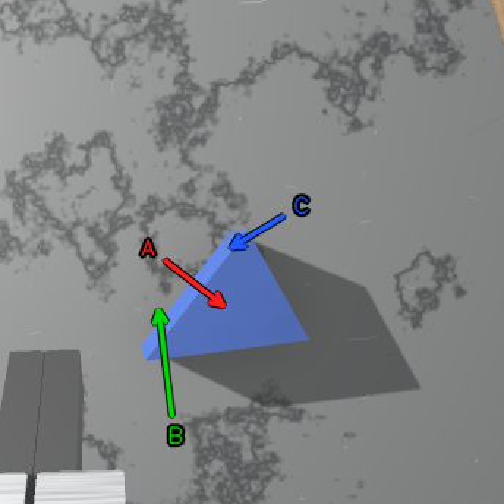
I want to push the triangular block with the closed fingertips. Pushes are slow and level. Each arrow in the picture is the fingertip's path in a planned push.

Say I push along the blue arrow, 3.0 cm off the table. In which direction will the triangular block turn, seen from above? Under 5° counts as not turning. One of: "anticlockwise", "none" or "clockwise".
anticlockwise
